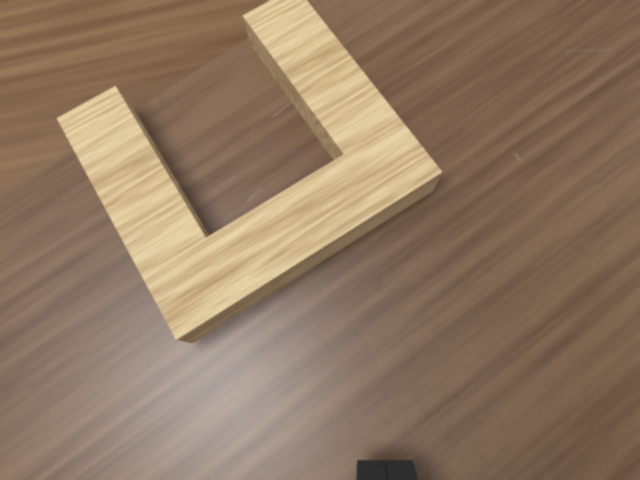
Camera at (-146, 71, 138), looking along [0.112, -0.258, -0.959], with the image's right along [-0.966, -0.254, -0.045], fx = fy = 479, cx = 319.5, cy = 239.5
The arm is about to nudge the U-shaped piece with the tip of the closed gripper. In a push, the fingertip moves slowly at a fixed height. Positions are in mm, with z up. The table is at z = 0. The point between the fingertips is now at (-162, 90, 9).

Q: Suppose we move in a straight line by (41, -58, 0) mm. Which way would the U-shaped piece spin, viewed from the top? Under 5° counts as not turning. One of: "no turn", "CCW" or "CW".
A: no turn
